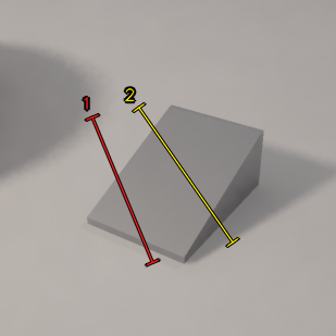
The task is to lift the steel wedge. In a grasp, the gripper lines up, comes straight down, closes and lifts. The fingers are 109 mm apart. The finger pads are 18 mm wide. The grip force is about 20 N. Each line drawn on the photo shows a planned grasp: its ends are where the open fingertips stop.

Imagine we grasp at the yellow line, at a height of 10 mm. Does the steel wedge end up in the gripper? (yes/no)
no
